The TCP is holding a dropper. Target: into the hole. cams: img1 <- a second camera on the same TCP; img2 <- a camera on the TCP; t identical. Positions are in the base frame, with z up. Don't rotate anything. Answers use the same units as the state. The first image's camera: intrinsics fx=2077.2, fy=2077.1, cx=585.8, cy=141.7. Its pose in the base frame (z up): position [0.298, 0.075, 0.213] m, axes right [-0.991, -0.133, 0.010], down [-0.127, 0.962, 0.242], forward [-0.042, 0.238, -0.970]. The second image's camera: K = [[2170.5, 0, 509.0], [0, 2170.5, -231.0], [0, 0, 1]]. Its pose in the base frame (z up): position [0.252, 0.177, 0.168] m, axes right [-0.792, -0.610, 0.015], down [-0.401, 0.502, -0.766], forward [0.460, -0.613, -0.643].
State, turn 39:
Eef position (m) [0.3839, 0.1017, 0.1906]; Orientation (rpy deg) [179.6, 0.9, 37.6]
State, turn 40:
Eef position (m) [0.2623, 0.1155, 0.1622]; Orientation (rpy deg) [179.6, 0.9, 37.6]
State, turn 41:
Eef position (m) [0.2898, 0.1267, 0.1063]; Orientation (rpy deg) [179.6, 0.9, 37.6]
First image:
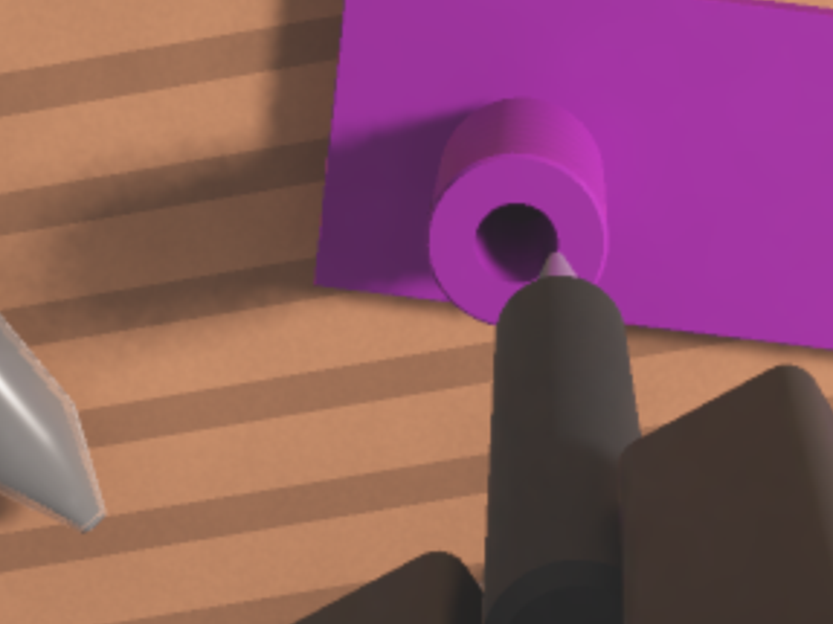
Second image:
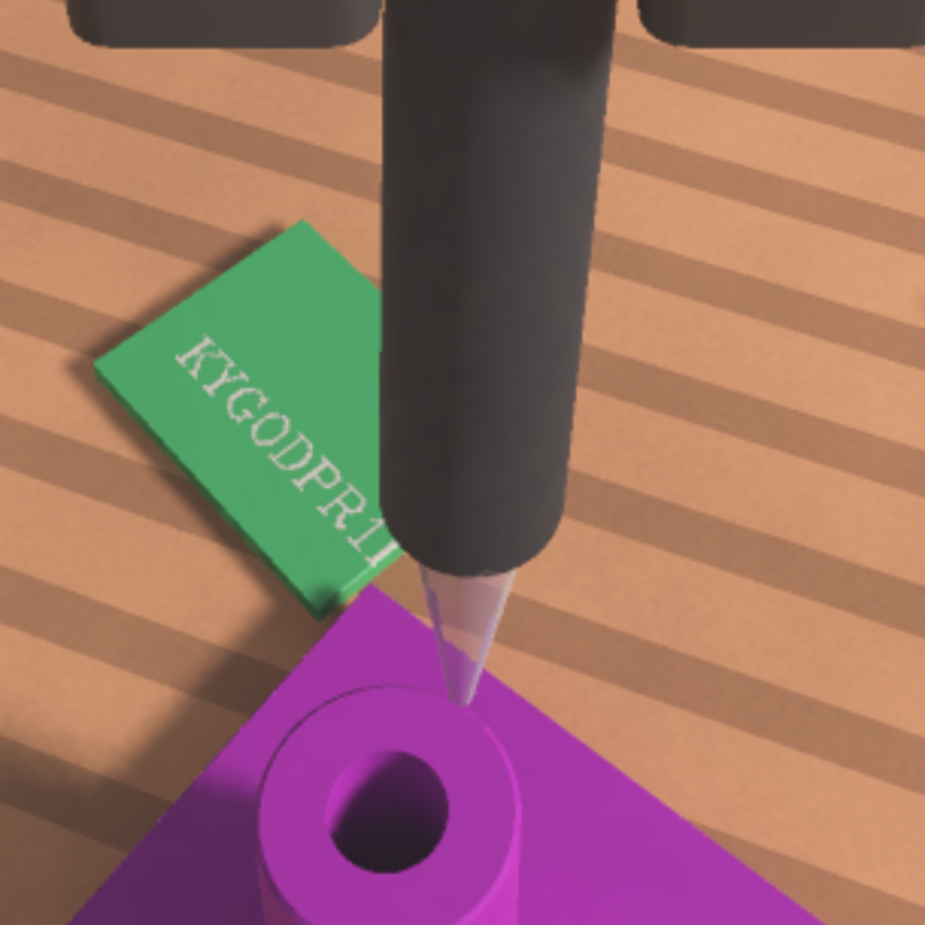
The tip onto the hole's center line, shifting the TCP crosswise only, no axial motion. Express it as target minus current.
[0.0034, 0.0032, 0.0000]
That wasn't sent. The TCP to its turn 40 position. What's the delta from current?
[-0.0275, -0.0112, 0.0559]
